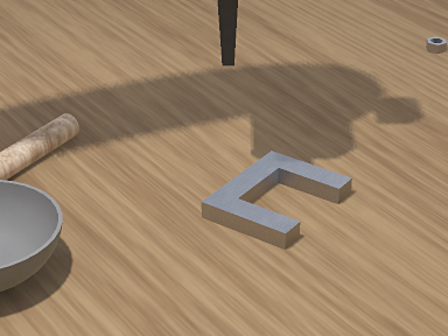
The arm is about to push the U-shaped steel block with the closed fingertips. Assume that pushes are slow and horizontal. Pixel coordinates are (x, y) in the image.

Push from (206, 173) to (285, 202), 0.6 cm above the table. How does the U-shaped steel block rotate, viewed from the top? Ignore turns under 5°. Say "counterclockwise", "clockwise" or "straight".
straight
